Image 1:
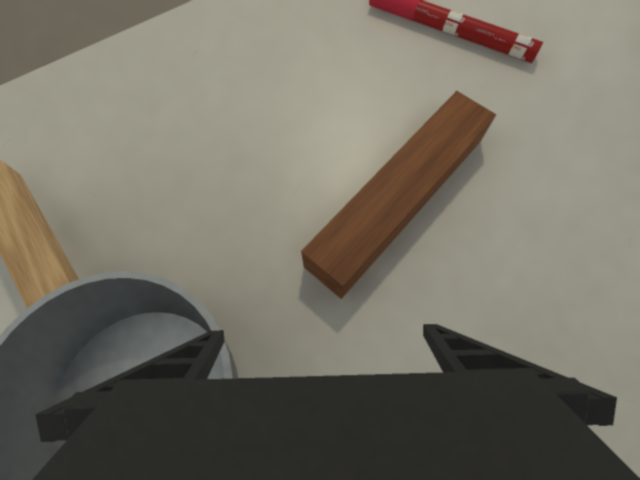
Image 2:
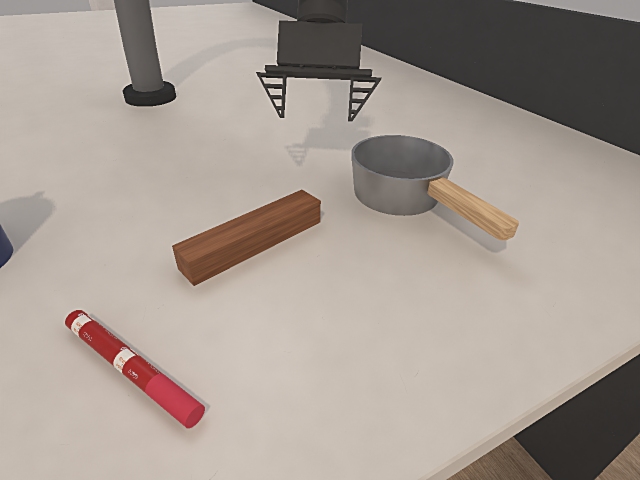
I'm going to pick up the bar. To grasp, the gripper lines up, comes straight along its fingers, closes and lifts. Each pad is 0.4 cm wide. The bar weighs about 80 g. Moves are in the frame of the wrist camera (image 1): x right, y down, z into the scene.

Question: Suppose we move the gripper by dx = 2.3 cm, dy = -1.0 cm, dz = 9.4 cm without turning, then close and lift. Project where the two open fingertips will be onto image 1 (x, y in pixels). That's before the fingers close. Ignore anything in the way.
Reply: (303, 279) and (420, 276)

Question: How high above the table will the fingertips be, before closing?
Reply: 1.1 cm

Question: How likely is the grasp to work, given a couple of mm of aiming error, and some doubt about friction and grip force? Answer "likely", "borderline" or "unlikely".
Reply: unlikely

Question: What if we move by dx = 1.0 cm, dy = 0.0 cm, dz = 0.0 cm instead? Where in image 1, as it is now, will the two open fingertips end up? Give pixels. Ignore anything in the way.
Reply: (251, 336) and (450, 330)

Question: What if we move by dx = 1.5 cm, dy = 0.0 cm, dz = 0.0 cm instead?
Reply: (267, 335) and (466, 329)
